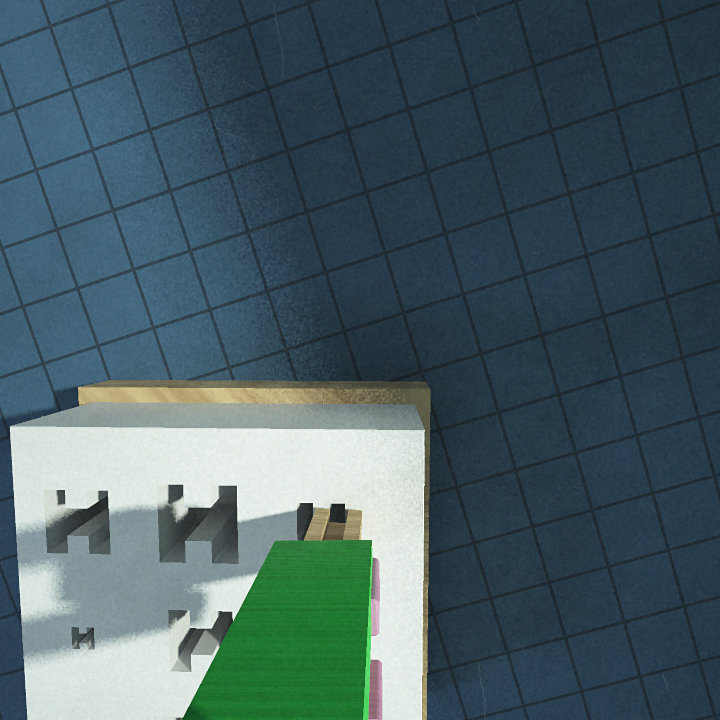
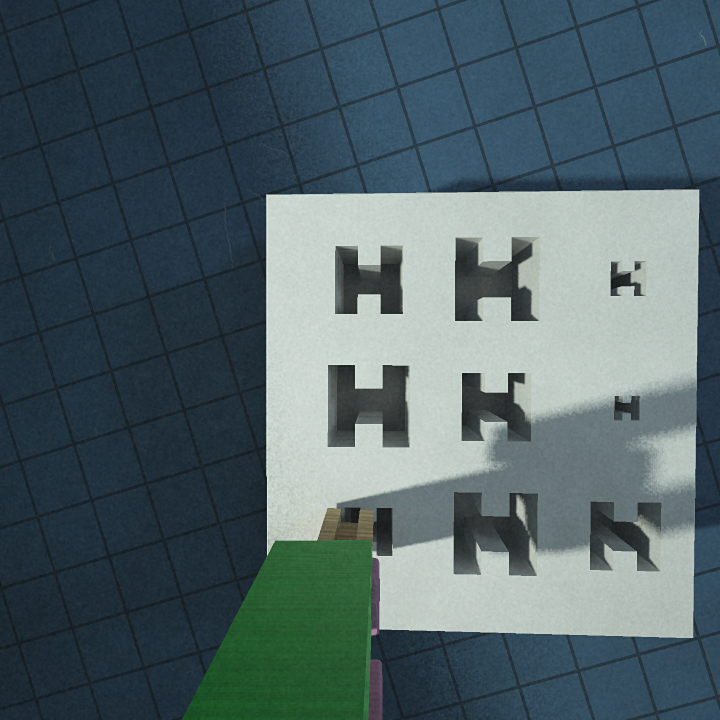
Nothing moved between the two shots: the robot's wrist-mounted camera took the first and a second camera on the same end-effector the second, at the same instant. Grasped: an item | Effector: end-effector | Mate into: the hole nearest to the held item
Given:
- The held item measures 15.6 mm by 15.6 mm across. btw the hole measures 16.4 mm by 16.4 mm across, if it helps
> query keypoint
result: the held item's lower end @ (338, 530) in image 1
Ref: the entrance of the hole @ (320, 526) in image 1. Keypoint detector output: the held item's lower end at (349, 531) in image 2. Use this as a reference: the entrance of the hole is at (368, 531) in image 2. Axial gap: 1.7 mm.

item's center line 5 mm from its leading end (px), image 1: (337, 537)
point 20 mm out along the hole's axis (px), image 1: (312, 554)
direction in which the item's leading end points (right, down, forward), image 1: [0.04, -0.05, 1.00]
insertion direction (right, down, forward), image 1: [0.04, -0.08, 1.00]
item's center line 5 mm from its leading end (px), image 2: (348, 537)
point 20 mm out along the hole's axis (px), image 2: (366, 555)
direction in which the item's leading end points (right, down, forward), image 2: [0.04, -0.05, 1.00]
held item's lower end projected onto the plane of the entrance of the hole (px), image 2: (350, 529)
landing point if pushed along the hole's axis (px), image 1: (339, 528)

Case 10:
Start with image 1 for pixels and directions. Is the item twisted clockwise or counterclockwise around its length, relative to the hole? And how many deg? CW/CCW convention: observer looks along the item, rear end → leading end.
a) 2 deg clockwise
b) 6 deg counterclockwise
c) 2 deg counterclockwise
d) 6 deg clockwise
a

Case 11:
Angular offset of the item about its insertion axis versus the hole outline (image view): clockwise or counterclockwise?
clockwise

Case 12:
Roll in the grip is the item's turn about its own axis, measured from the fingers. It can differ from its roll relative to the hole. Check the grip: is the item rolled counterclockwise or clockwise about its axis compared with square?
clockwise
